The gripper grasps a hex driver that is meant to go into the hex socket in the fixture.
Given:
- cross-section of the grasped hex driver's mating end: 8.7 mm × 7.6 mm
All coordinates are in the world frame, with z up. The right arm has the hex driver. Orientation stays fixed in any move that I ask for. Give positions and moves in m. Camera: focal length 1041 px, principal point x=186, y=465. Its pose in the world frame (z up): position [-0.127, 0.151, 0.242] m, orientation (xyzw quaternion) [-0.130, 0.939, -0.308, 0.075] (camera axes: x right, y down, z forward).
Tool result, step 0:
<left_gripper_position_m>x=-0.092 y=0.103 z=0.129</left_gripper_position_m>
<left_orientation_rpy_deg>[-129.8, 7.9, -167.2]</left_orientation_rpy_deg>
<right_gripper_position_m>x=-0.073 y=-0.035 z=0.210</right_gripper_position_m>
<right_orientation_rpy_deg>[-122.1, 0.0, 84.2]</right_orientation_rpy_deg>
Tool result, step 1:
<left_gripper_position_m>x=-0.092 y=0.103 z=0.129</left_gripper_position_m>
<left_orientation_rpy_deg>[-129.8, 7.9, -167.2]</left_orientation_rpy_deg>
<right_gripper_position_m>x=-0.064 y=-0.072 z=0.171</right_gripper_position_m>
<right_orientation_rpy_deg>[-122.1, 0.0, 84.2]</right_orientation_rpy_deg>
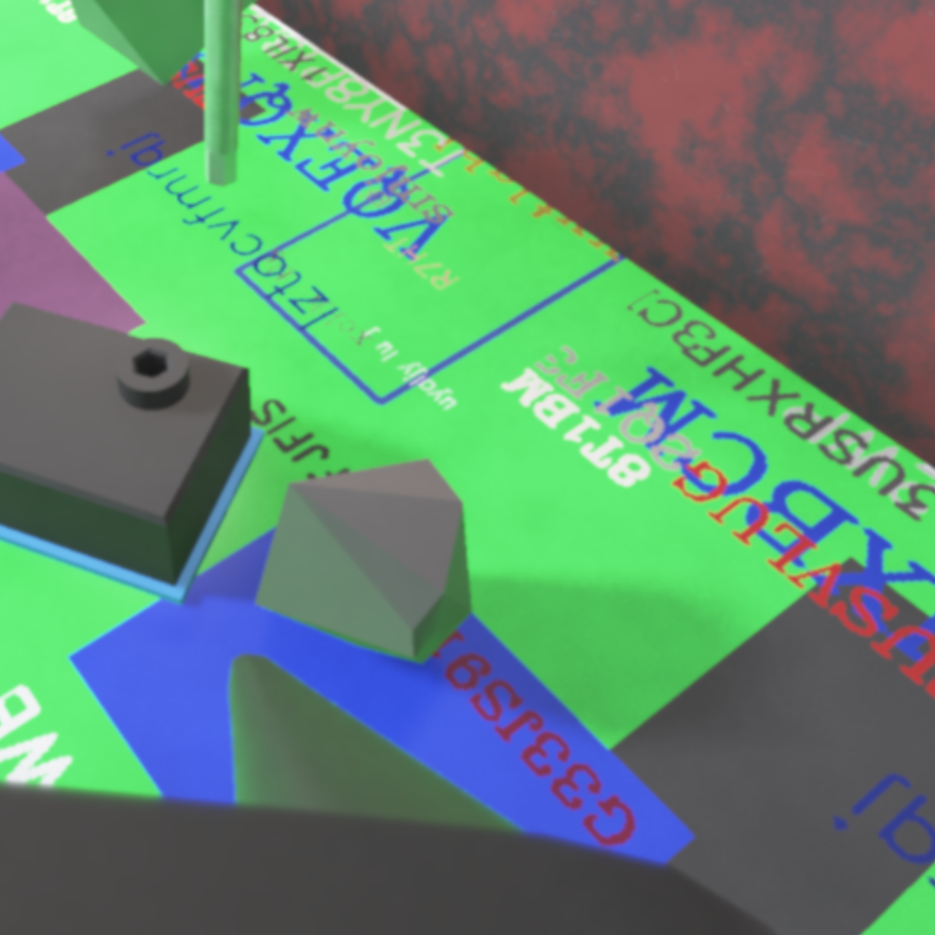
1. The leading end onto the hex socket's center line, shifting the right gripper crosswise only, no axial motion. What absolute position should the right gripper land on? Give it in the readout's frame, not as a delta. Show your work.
Now at x=-0.064 y=-0.072 z=0.171
Move by x=0.008 y=0.042 z=0.000
x: -0.064 + 0.008 = -0.056
y: -0.072 + 0.042 = -0.030
z: 0.171 + 0.000 = 0.171
Answer: x=-0.056 y=-0.030 z=0.171
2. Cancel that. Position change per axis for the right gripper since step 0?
x=0.009 y=-0.037 z=-0.039
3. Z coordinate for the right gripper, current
0.171 m
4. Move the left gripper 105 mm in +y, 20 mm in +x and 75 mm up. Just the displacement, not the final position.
x=0.020 y=0.105 z=0.075
